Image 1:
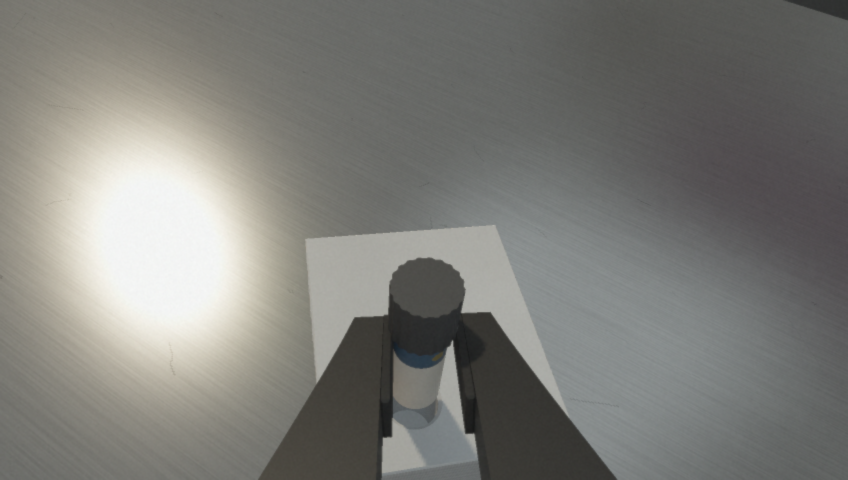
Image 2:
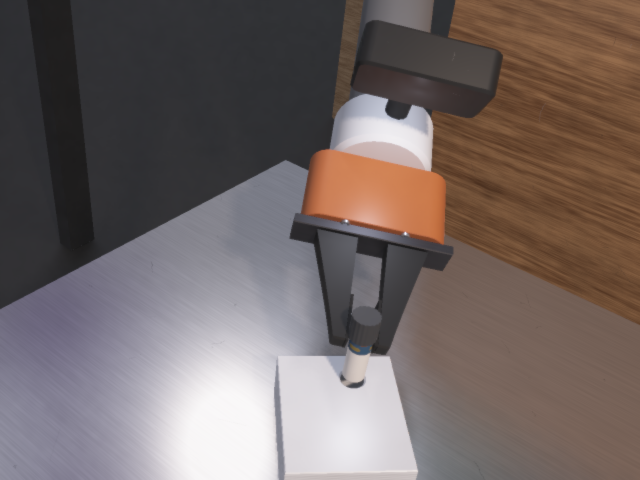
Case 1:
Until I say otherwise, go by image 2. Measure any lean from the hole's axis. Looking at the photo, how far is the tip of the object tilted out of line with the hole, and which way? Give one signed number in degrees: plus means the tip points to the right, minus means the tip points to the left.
-2°
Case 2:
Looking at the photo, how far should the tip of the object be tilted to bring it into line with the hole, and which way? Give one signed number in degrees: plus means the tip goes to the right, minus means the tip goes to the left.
2°
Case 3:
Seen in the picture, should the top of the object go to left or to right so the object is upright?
left
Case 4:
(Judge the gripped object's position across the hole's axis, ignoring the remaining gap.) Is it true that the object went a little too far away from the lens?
No
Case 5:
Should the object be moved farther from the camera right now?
Yes
